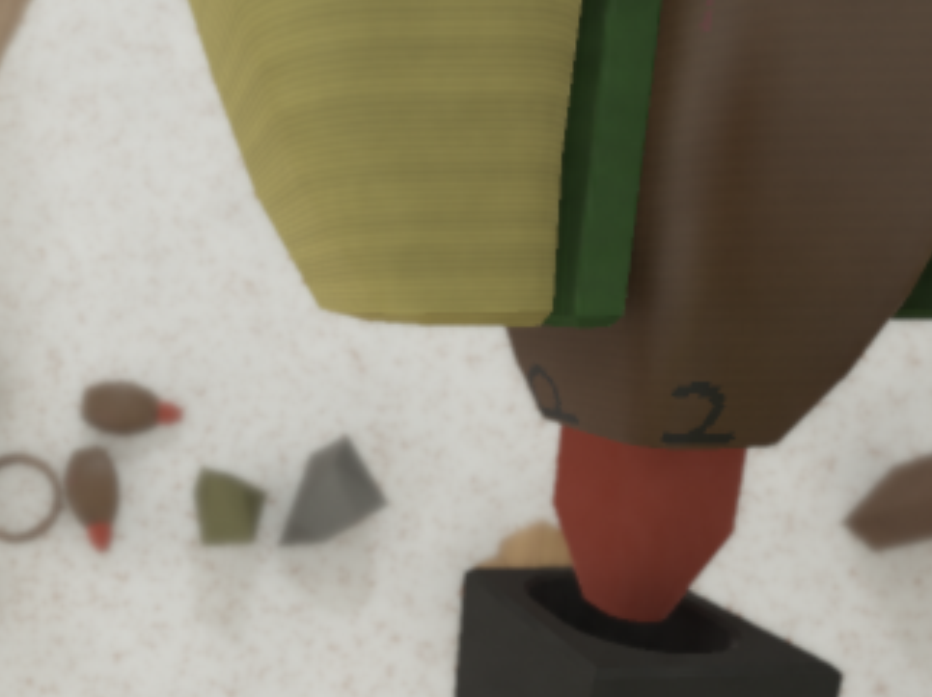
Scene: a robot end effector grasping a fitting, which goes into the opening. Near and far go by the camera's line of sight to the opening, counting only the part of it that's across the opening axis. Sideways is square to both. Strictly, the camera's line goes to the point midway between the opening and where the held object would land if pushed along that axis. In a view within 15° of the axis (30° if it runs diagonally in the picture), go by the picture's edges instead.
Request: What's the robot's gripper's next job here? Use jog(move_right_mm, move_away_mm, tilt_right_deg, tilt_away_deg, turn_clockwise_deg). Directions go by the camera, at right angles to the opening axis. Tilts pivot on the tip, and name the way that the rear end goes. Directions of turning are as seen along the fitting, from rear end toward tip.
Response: jog(0.0, 0.0, 0, 0, 0)
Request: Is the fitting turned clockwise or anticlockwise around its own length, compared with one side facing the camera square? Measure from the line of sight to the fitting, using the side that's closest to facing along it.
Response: Anticlockwise
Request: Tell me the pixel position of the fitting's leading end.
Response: (623, 605)
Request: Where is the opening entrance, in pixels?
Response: (623, 607)
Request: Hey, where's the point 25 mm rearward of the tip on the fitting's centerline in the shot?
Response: (685, 141)
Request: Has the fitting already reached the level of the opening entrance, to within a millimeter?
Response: Yes
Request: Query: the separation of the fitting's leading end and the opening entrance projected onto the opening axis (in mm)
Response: 0.1 mm
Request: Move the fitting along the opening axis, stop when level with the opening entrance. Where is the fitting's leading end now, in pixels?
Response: (623, 607)
